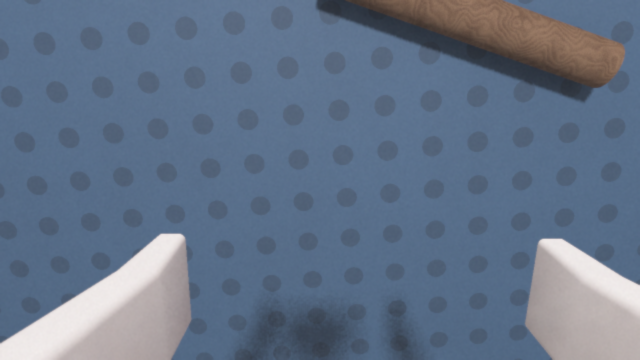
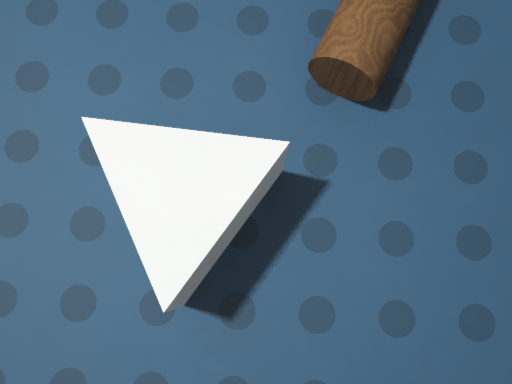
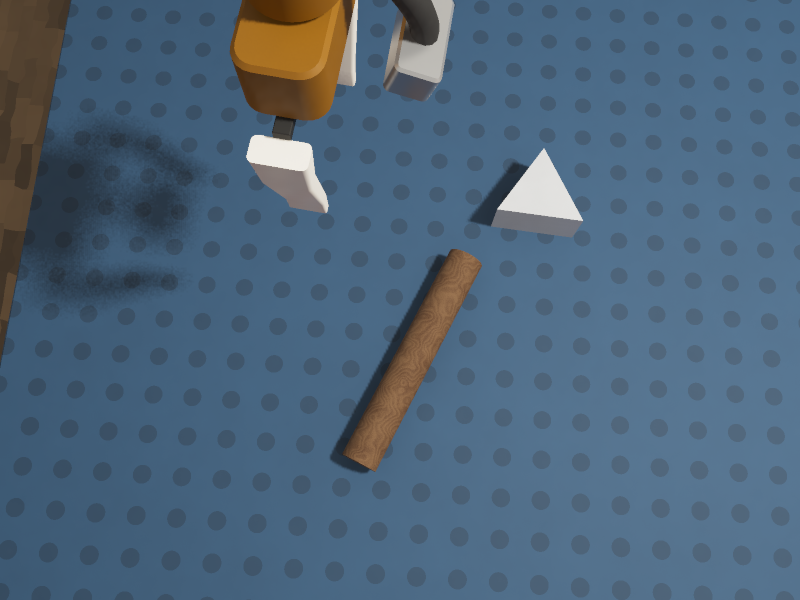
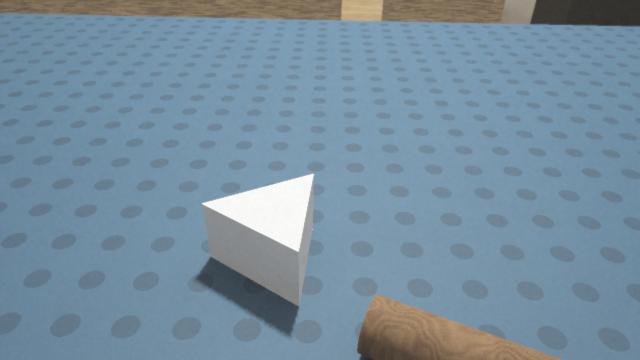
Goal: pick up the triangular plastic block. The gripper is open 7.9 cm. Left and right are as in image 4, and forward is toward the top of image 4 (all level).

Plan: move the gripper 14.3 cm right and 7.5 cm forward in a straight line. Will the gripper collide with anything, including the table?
No.
